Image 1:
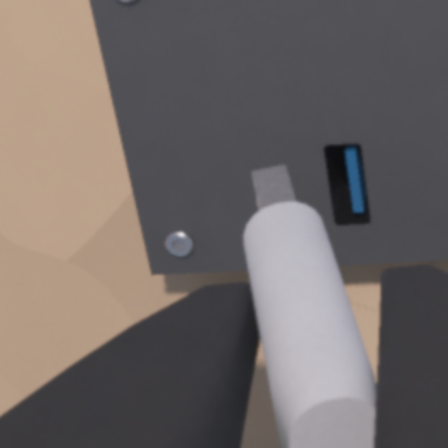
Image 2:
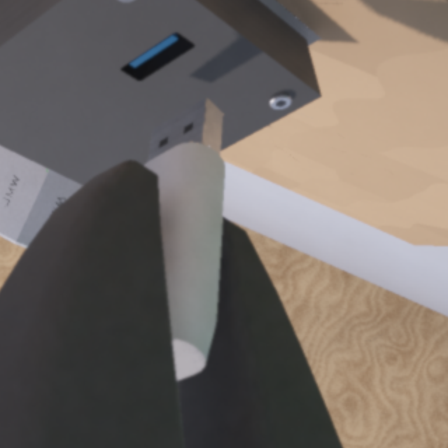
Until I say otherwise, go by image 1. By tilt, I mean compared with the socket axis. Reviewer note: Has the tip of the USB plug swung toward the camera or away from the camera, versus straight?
The tip has swung 6.8° away from the camera.
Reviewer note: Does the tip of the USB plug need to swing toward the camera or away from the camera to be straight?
The tip needs to swing 6.8° toward the camera.
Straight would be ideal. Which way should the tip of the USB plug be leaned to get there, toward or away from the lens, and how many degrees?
Toward the lens, 6.8°
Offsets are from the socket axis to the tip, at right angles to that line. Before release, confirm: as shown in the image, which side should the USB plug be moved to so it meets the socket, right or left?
Right
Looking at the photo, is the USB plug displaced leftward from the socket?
Yes
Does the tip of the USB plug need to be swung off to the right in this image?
Yes.
